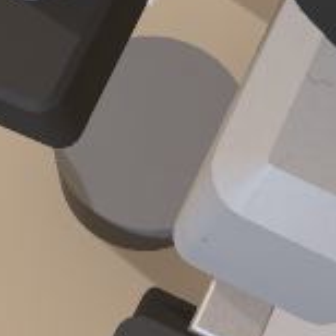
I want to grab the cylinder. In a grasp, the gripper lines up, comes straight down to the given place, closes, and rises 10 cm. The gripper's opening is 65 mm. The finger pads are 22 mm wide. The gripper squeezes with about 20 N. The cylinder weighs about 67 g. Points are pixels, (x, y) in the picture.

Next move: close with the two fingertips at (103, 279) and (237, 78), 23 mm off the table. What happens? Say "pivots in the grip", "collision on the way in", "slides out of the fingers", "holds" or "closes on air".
holds
